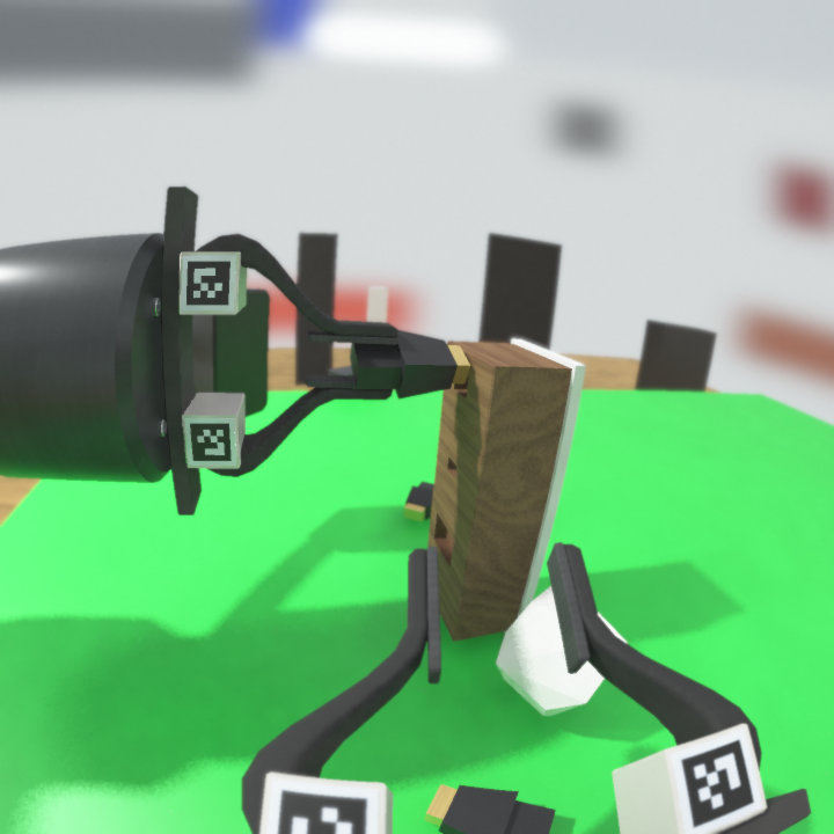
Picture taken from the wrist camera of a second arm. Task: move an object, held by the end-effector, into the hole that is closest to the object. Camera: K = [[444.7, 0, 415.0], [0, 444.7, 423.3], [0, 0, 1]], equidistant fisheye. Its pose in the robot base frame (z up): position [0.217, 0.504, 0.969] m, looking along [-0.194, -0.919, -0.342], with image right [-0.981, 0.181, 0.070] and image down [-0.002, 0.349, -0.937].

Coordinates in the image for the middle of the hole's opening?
(460, 383)

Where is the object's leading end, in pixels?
(462, 364)

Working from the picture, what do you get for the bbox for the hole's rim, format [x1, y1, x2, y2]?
[453, 368, 468, 399]

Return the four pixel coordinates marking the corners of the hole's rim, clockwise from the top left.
(455, 368), (468, 376), (466, 399), (453, 389)

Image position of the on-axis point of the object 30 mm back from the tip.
(373, 362)

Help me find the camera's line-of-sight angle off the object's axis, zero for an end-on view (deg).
67°

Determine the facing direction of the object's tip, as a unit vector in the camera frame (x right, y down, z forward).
[0.95, -0.02, 0.30]

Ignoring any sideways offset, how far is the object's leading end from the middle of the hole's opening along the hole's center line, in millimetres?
1.8 mm

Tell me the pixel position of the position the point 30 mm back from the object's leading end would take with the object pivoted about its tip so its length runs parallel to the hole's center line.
(373, 363)

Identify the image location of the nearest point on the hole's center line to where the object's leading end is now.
(456, 383)

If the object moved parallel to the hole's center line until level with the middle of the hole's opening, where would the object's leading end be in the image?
(467, 364)

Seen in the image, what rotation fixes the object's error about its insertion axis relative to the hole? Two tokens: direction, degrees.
anticlockwise 23

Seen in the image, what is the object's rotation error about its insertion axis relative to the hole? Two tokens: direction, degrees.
clockwise 23

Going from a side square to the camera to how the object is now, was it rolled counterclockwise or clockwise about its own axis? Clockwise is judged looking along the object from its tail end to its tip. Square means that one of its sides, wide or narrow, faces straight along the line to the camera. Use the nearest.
Clockwise

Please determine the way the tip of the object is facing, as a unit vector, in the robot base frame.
[-0.99, -0.11, -0.02]

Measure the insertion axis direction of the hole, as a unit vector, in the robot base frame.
[-1.00, -0.09, 0.00]

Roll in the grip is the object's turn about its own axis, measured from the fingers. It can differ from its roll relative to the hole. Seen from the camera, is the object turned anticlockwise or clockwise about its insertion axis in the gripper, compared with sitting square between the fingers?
Clockwise

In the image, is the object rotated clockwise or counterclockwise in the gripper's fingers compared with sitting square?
clockwise

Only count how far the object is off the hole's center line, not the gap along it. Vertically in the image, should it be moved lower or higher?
Lower

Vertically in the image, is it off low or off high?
High

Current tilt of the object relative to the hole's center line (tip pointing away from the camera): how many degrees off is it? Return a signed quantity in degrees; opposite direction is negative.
+1

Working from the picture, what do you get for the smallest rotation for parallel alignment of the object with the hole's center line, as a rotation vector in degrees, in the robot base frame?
[0, 1, -1]

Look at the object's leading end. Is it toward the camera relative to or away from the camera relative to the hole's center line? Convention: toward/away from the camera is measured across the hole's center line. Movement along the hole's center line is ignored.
Toward

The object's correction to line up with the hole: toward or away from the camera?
Away
